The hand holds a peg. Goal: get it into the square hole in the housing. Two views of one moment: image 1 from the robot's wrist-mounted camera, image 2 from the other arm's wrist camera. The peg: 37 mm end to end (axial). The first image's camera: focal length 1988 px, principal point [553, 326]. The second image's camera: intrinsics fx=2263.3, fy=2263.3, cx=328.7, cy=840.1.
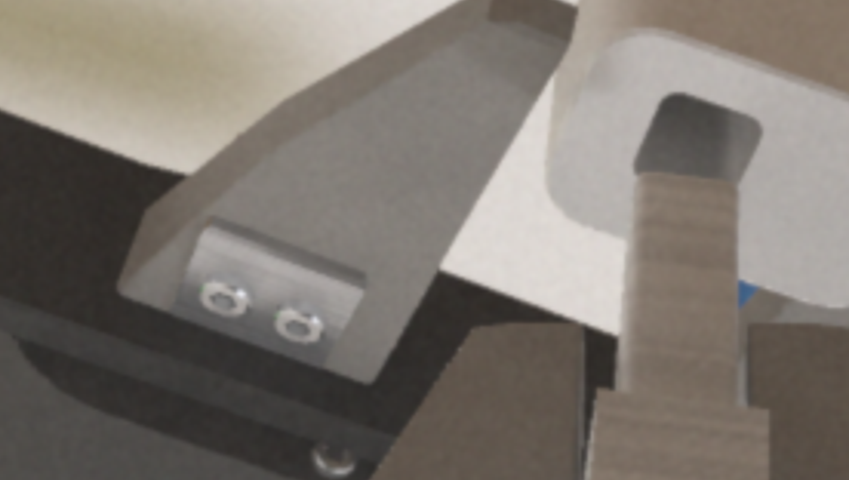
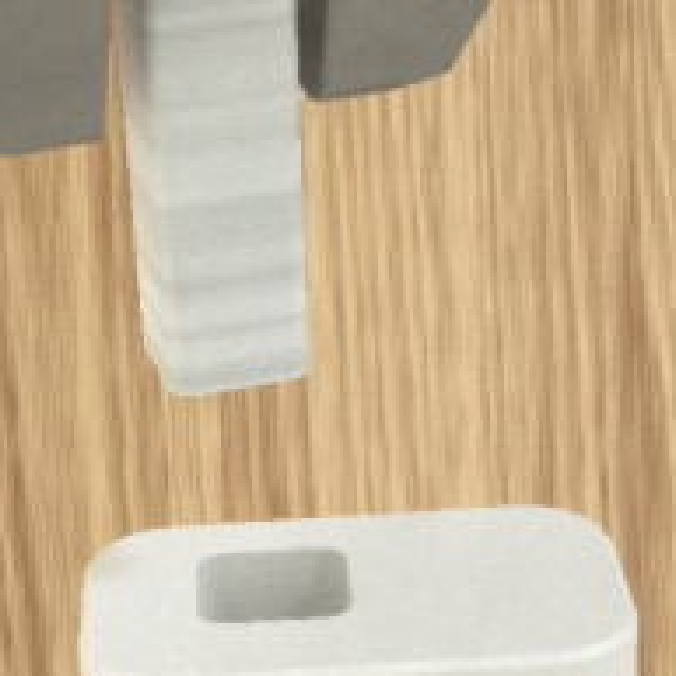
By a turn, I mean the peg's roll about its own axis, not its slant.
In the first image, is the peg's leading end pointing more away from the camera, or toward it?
away
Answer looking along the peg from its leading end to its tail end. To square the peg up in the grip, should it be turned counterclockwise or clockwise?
clockwise
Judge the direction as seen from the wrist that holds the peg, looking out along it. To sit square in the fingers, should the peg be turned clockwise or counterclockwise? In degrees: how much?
7.7 degrees counterclockwise
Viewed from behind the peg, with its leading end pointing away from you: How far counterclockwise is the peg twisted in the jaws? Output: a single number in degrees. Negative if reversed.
-7.7
